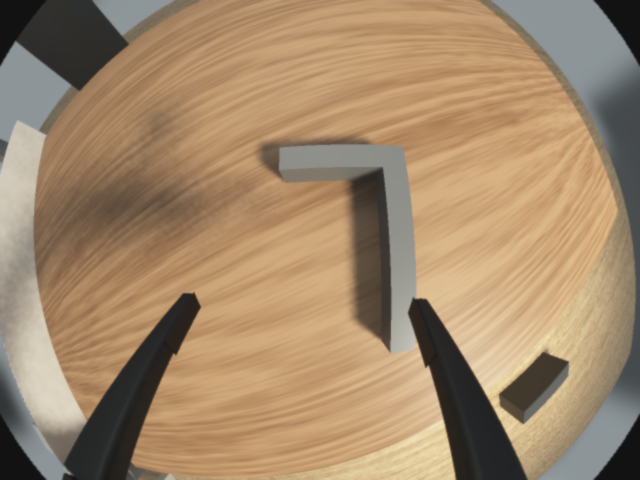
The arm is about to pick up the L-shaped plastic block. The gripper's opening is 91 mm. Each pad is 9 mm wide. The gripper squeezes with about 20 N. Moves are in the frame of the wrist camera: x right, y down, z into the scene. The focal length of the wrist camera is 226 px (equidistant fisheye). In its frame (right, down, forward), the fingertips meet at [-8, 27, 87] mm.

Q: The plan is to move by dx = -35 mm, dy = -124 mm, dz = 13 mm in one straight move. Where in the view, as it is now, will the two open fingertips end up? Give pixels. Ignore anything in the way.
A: [180, 86] and [324, 63]

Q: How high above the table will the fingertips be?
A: 93 mm

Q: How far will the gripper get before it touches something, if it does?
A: All the way

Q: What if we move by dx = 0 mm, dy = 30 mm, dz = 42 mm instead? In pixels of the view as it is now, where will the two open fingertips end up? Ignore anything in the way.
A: [235, 328] and [380, 332]

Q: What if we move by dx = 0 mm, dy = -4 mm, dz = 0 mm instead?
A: [197, 290] and [410, 295]

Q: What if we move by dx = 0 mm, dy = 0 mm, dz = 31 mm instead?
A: [224, 286] and [388, 289]

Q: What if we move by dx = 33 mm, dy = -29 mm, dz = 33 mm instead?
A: [281, 234] and [440, 235]
